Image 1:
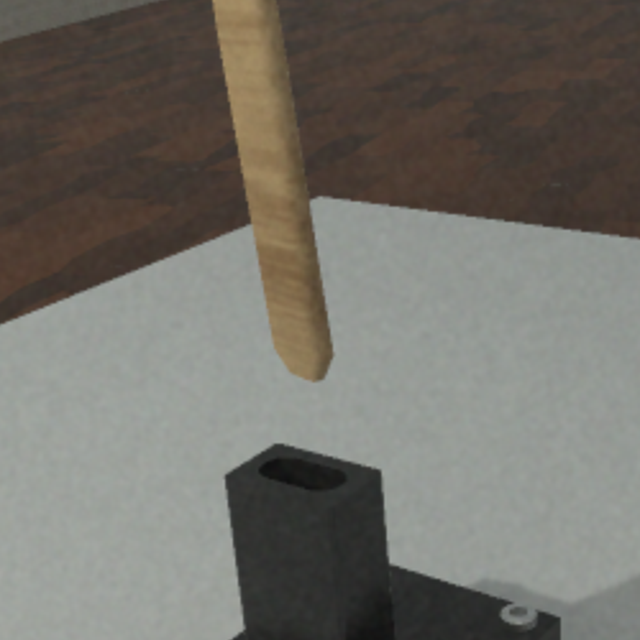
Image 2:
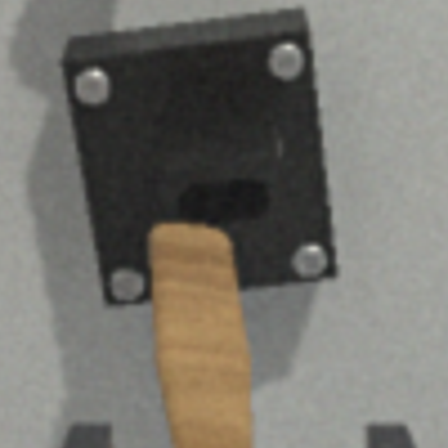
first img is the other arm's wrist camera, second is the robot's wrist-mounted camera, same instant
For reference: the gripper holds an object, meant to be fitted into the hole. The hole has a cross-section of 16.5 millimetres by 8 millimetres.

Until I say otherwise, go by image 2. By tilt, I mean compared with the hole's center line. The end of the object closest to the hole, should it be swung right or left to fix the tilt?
It should be swung right.
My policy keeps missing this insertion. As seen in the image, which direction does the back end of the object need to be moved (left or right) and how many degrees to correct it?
Left, 3 degrees
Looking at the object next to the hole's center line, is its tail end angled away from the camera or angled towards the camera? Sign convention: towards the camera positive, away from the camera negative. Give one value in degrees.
2
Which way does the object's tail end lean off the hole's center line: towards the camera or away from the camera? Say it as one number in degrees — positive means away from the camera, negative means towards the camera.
-2
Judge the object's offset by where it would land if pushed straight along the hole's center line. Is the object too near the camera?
Yes
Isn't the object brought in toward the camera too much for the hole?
Yes
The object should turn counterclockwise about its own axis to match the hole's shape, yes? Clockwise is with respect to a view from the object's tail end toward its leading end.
Yes
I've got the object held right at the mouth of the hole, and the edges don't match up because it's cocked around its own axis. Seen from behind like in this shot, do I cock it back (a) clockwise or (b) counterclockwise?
b
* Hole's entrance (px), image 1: [302, 473]
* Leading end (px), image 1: [307, 374]
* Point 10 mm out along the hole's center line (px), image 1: [296, 419]
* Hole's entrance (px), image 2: [223, 202]
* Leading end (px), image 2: [189, 233]
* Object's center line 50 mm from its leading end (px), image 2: [201, 351]
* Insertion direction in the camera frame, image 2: [-0.03, -0.41, 0.91]
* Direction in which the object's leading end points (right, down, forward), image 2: [-0.08, -0.37, 0.93]
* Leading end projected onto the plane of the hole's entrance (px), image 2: [190, 192]
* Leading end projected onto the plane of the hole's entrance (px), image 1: [318, 488]
